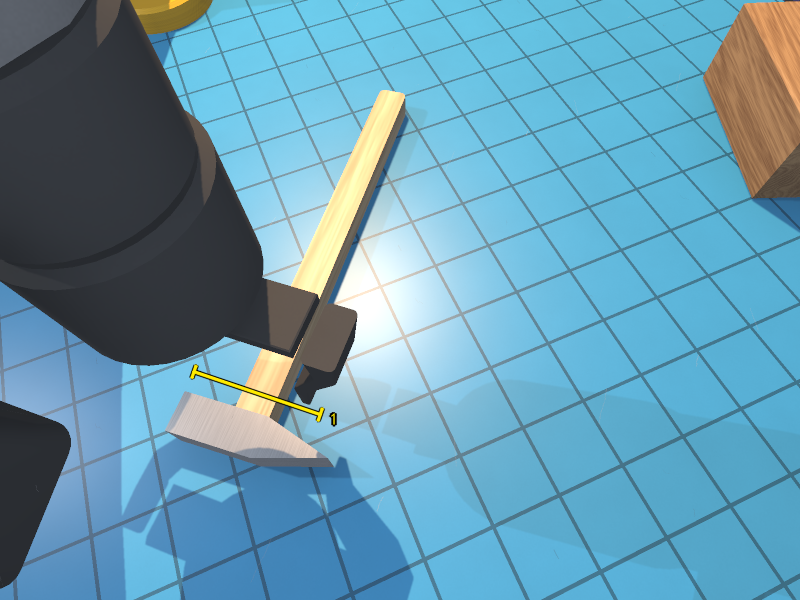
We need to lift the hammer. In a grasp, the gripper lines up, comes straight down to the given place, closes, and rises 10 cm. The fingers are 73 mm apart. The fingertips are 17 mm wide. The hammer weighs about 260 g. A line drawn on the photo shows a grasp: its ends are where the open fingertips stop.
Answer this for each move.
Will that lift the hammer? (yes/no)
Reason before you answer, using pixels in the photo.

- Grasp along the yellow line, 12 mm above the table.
Open fingertips: (193, 371) and (320, 414)
Way in: clear.
The fingers overlap it by 4 mm from their tips.
Width at the pads: 18 mm
Once gripped, the pads press on it head-on.
Weight: about 260 g
Center of mass: (259, 395), 2 mm horizontally from the middle of where it's gripped
The pads can hold that.
Answer: yes
